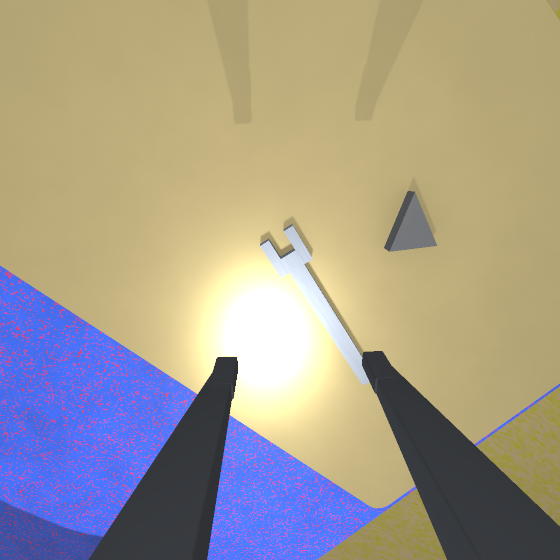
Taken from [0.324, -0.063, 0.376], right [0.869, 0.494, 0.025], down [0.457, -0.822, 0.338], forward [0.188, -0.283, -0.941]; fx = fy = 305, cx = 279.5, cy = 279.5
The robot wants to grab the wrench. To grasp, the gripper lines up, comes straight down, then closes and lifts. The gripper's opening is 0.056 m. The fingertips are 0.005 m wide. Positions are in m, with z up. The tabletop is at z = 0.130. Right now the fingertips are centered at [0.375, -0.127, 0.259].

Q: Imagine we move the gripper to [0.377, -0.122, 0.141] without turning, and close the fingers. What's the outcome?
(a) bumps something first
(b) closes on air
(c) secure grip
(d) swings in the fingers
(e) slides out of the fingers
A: b

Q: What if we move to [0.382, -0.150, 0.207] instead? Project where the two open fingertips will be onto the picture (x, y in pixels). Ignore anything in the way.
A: [240, 345] and [328, 342]

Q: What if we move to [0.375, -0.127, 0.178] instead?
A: [250, 294] and [329, 291]

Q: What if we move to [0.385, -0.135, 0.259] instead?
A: [250, 384] and [370, 379]

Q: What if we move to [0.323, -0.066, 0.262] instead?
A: [183, 177] and [341, 173]
